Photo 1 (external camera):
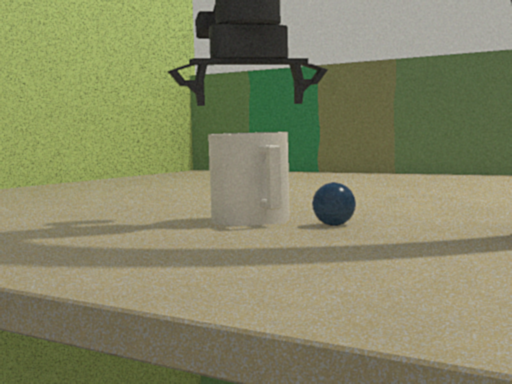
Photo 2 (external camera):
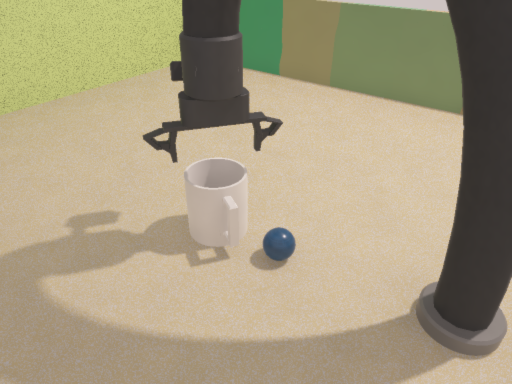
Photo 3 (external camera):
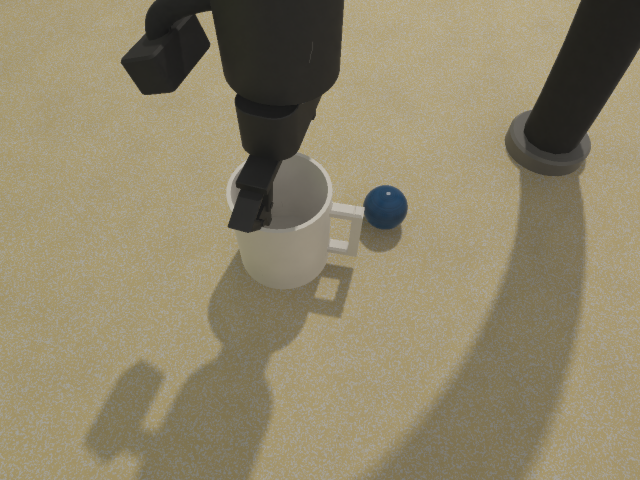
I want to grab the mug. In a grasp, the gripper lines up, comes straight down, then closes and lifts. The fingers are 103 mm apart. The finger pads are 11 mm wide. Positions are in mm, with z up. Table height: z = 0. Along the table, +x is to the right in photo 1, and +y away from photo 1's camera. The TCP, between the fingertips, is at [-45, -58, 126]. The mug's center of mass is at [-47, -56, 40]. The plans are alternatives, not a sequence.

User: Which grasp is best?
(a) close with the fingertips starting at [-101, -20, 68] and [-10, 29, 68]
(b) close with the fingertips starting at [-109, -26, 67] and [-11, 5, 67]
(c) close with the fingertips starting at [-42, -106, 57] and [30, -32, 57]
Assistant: (c)
